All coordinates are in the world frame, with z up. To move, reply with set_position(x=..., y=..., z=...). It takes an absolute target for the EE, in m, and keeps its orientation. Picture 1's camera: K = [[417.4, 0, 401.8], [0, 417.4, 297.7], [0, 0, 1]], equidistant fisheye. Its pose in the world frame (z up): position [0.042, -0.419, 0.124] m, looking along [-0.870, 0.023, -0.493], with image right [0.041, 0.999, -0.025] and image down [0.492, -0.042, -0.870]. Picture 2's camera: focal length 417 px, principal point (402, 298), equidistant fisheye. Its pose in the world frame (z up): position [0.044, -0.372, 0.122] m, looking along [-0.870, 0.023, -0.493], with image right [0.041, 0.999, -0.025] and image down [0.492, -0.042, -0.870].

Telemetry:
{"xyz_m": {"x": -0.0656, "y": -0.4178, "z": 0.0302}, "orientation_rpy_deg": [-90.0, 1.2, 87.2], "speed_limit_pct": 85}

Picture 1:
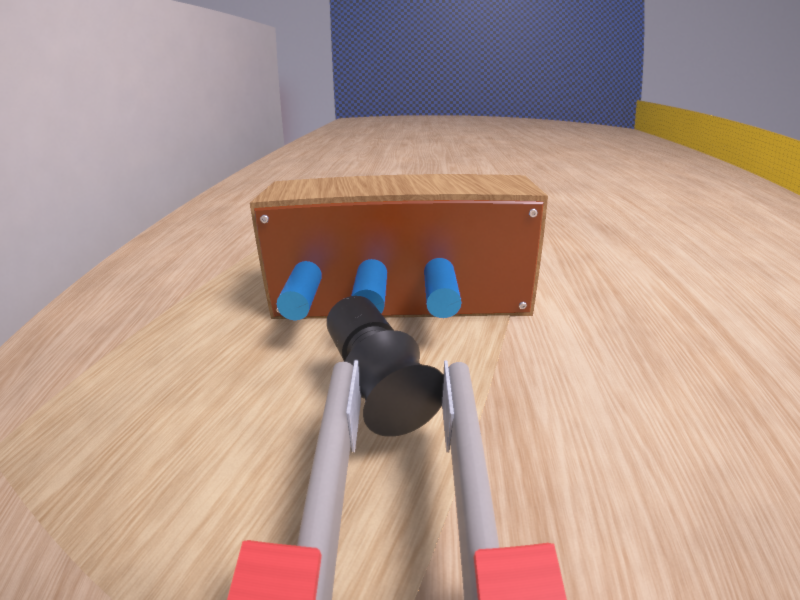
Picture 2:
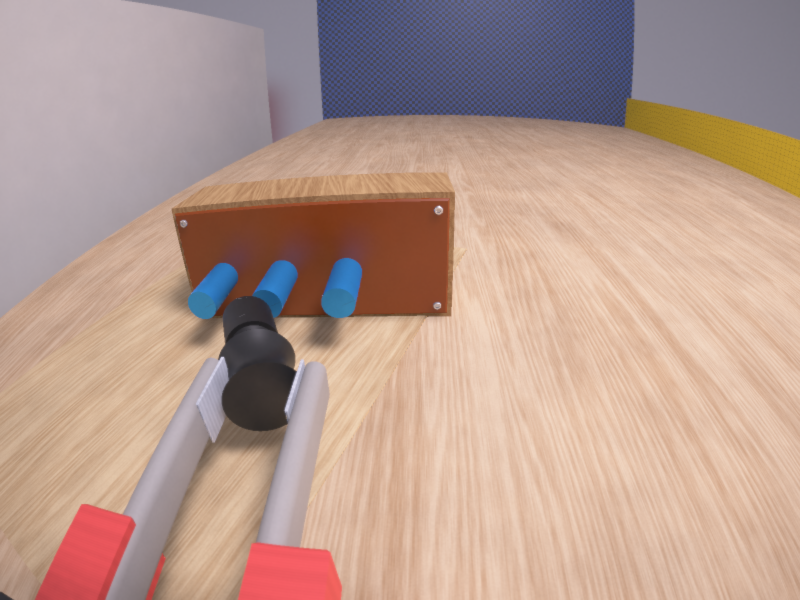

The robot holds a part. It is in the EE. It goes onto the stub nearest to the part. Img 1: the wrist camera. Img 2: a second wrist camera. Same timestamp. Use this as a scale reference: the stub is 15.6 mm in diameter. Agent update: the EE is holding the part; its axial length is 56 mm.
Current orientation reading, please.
[-90.0, 1.2, 87.2]
